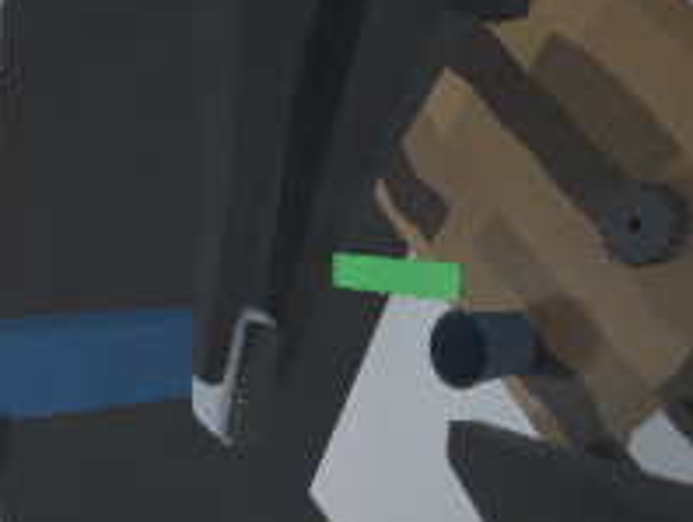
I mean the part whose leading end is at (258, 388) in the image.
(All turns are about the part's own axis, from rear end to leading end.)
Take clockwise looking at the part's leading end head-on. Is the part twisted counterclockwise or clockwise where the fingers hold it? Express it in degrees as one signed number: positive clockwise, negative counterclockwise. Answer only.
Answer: 0
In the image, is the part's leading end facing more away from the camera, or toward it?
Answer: Toward
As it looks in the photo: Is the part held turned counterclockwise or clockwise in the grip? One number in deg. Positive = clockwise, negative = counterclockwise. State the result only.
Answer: 0
